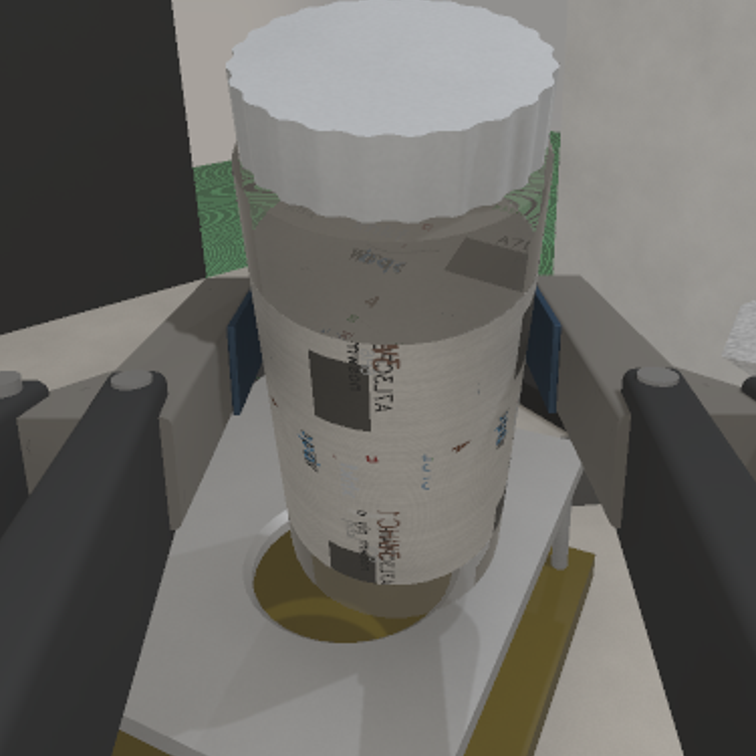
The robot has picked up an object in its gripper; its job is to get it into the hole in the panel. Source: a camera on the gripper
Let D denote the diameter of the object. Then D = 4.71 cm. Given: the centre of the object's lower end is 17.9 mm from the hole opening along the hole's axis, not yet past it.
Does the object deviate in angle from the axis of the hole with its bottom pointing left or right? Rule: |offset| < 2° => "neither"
neither

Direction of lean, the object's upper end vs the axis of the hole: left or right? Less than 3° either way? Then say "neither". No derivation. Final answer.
neither

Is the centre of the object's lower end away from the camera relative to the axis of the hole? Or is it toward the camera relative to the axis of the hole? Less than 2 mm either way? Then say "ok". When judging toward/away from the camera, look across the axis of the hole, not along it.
Toward

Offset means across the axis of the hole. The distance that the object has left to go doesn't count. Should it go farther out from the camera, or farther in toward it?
Farther out from the camera, 10.0 mm.

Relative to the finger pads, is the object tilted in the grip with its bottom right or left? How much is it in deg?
0°

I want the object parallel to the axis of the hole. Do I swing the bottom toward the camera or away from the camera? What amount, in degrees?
18° toward

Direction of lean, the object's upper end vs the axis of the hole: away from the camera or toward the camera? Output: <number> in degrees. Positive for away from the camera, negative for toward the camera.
-18

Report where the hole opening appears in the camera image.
x=352, y=557

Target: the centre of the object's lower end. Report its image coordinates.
x=395, y=522

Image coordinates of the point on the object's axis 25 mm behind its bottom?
x=394, y=454

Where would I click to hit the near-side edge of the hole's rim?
x=352, y=635

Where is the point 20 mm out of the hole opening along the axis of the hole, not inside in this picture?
x=348, y=490

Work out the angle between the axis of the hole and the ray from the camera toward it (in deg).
49

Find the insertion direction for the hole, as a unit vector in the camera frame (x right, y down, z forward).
[0.03, 0.92, 0.38]

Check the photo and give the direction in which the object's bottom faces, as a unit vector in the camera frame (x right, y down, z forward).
[0.01, 0.76, 0.65]

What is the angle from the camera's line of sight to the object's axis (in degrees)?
33

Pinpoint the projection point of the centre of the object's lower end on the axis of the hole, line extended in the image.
x=348, y=498

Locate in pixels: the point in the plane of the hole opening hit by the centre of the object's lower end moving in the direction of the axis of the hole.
x=397, y=583

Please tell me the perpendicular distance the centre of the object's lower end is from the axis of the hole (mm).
14.6
